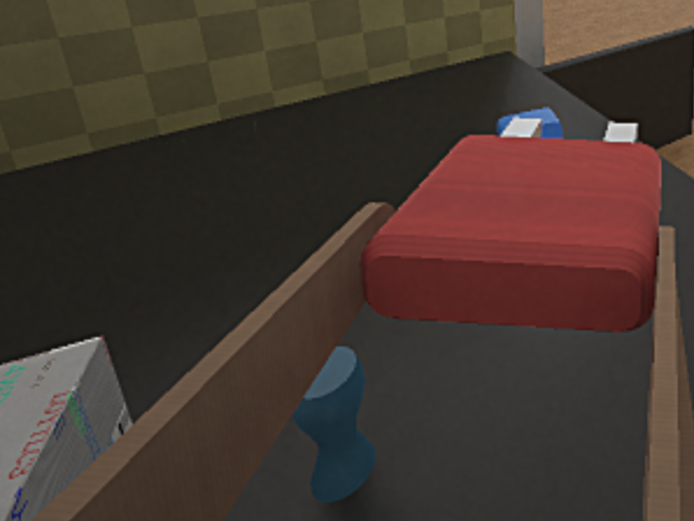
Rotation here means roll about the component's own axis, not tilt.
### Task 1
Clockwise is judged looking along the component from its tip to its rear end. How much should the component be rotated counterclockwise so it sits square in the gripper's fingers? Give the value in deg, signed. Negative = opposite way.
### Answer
+1.8
